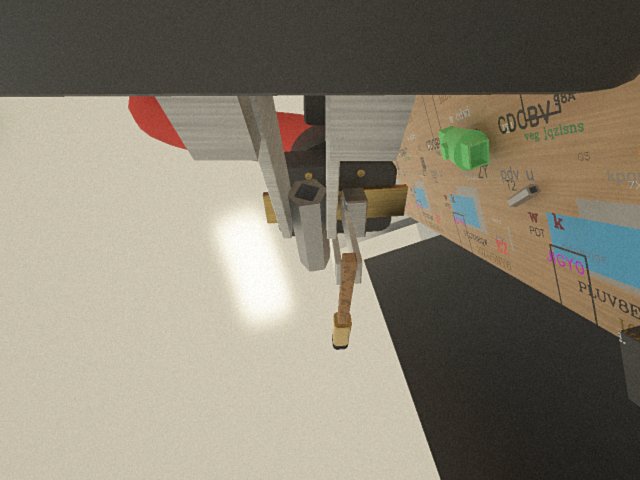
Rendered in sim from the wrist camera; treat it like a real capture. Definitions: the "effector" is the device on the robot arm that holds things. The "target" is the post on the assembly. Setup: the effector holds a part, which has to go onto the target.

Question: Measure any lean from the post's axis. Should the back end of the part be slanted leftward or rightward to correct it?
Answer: It should be slanted rightward.
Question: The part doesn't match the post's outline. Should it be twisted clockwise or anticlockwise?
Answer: anticlockwise
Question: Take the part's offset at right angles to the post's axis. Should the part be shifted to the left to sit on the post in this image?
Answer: No
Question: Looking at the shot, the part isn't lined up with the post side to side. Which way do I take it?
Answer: Right
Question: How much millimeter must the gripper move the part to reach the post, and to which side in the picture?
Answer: 16 mm to the right
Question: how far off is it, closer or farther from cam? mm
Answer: closer, 2 mm
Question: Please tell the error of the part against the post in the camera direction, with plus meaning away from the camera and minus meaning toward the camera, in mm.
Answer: -2 mm
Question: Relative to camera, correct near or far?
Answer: Far
